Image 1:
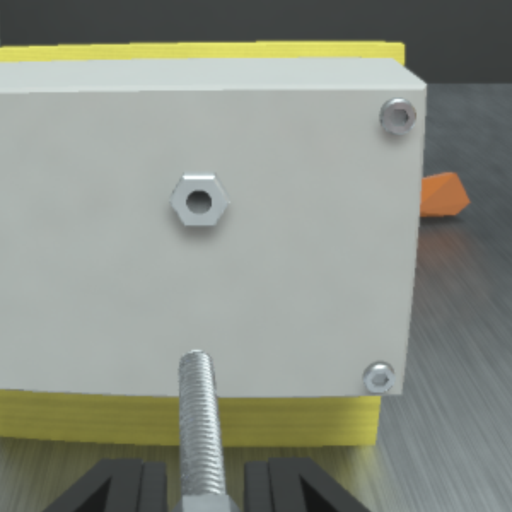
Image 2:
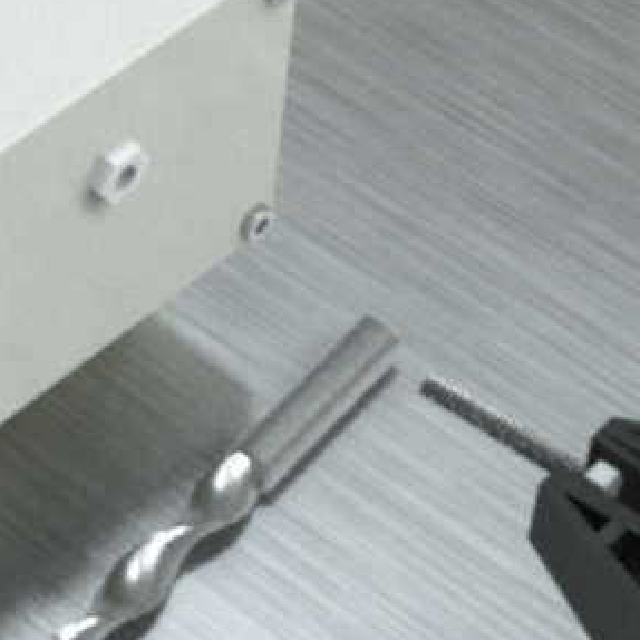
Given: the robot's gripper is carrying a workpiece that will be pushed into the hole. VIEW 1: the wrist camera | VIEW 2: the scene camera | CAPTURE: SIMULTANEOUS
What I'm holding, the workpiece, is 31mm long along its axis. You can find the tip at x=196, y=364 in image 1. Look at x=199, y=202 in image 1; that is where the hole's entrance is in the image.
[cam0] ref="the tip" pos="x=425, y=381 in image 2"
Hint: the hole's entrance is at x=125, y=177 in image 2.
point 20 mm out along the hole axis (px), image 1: x=193, y=243
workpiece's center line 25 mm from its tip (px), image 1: x=204, y=503
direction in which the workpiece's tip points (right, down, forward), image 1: [0.02, -0.22, 0.98]
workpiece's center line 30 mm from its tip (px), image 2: x=603, y=490
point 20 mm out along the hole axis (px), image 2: x=223, y=249
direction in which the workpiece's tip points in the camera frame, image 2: [-0.73, -0.47, 0.50]
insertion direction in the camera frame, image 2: [-0.67, -0.53, 0.52]
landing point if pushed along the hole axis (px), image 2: x=136, y=170
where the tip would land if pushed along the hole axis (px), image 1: x=211, y=202
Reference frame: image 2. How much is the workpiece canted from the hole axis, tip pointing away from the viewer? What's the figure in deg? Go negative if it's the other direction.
-1
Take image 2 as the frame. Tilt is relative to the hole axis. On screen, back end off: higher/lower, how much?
Higher, 5°
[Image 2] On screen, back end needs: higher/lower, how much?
Lower, 5°
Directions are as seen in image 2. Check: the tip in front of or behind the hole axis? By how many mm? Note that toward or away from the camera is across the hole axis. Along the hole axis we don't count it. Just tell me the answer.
behind, 1 mm
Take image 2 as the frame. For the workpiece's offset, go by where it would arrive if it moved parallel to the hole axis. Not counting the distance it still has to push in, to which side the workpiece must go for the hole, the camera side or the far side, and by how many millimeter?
To the camera side, 1 mm.
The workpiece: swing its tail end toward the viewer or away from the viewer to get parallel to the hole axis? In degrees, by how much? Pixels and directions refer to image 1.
away, 2 degrees
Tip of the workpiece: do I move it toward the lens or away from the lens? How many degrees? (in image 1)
Toward the lens, 2°
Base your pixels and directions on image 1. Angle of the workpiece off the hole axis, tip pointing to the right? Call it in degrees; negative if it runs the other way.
-4
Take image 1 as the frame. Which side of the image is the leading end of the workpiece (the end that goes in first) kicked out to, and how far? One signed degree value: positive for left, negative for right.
4°
